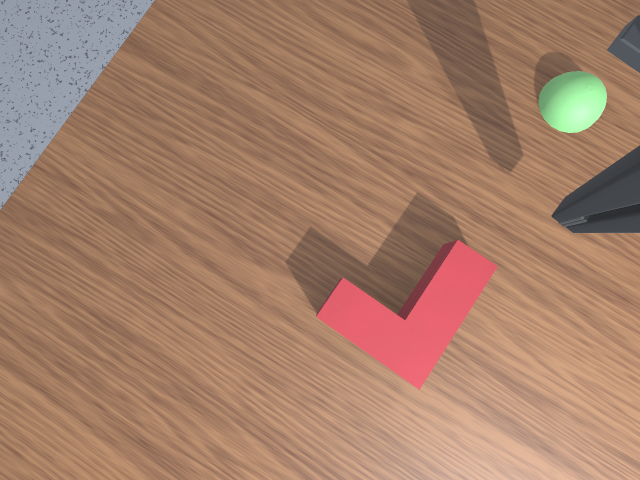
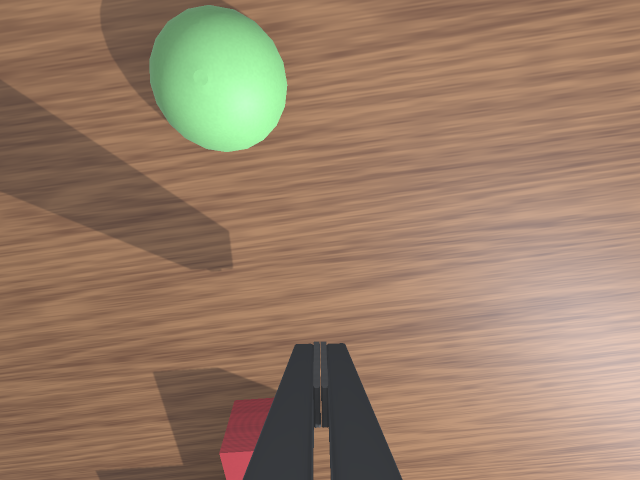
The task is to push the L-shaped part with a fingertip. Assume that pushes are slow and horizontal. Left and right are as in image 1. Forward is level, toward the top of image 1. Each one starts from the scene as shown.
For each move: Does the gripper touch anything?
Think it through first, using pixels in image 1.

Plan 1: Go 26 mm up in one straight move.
Path of the gripper's tip: (567, 215) to (602, 205)
Height above the table: 31 mm to 57 mm
Nothing is in the way.
Answer: No

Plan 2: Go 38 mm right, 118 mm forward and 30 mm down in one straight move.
Path of the gripper's tip: (567, 215) to (579, 56)
Height above the table: 31 mm to 1 mm
After 68 mm, a finger hits the dome at (578, 112).
Answer: Yes

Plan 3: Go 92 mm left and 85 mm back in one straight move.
Path of the gripper's tip: (567, 215) to (413, 368)
Height above the table: 31 mm to 31 mm
Nothing is in the way.
Answer: No
